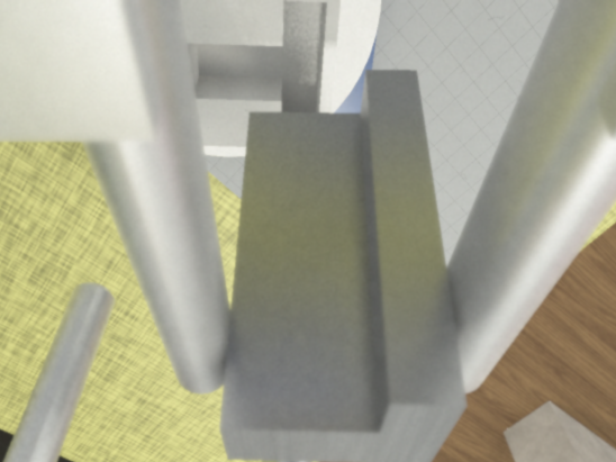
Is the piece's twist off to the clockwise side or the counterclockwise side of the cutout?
counterclockwise
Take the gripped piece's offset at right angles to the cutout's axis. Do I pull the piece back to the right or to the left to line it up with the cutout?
left
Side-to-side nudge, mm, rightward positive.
-20.5 mm
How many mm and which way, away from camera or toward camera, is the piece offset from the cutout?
2.8 mm away from the camera.
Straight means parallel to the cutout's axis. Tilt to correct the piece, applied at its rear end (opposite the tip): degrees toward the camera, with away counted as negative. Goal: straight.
13.2°
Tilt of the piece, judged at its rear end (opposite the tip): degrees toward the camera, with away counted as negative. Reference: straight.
-13.2°
